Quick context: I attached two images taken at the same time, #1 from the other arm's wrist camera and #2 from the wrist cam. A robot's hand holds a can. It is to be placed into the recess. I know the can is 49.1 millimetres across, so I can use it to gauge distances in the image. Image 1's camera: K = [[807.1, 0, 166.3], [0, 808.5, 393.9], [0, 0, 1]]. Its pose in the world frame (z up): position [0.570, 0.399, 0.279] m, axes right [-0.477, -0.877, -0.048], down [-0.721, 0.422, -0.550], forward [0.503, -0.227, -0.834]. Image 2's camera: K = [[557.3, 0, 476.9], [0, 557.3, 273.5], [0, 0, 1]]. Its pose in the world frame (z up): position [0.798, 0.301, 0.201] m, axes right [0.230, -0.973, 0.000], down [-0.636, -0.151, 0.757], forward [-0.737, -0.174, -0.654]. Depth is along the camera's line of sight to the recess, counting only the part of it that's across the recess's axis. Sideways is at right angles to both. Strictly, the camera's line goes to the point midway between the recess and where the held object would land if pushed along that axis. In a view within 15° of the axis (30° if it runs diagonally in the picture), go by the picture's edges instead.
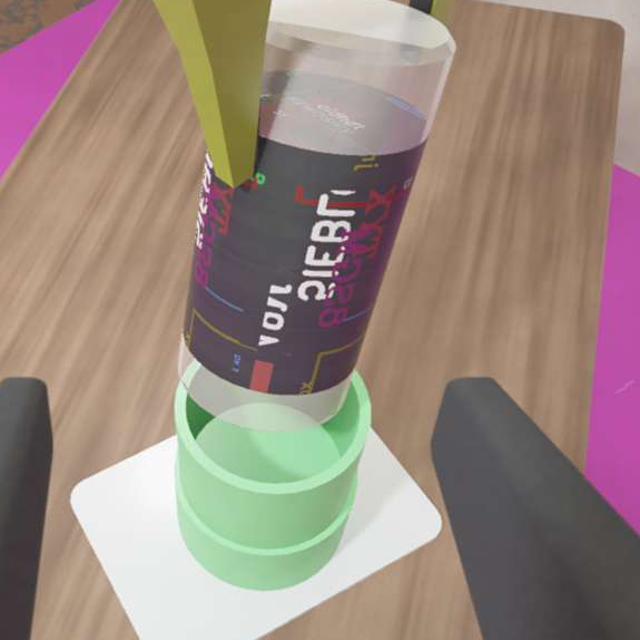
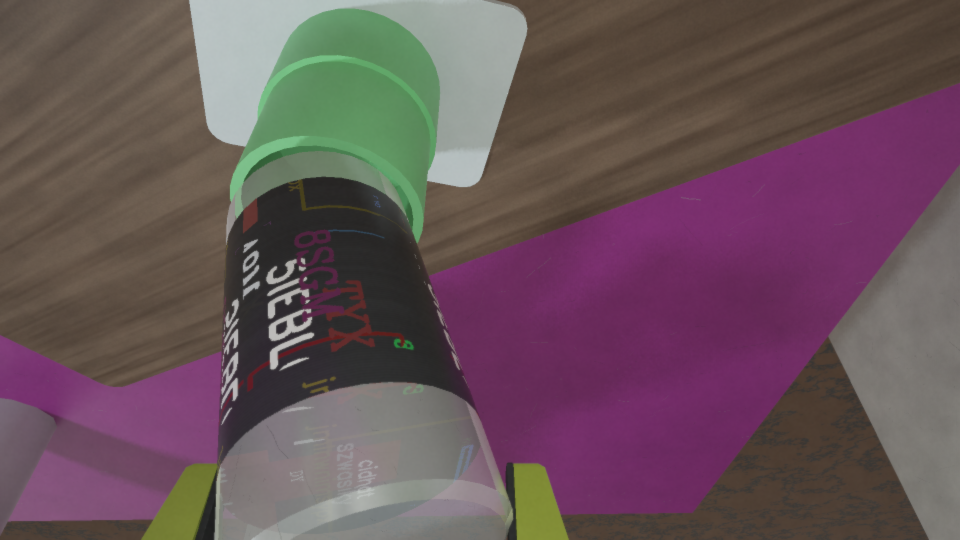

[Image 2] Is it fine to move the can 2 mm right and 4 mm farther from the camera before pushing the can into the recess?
Not yet. Swing the can's rear end 13 deg left and 13 deg farther from the camera, pivoting on its leading end. Then make that move, and guide it straight in.
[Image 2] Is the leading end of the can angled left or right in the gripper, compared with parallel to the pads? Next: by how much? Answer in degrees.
Left, 17 deg
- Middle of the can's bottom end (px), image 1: (260, 379)
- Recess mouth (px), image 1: (271, 405)
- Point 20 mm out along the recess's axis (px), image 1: (276, 367)
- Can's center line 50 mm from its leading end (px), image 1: (295, 225)
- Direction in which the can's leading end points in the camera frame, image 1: [-0.10, 0.76, 0.64]
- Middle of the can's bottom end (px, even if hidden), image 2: (319, 223)
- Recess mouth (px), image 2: (329, 215)
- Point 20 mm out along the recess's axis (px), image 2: (316, 263)
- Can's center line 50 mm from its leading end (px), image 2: (340, 350)
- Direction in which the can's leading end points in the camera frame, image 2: [-0.30, -0.64, 0.71]
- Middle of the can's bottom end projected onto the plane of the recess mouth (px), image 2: (324, 203)
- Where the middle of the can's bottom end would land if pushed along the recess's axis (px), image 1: (259, 396)
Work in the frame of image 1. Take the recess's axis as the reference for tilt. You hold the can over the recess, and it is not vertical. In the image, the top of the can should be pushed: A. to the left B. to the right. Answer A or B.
A
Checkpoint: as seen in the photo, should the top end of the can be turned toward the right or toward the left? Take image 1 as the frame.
left
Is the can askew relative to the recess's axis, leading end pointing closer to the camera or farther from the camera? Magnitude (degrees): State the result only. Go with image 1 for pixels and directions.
Closer, 18 deg
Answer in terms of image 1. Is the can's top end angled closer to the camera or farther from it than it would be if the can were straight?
It's angled farther from the camera.
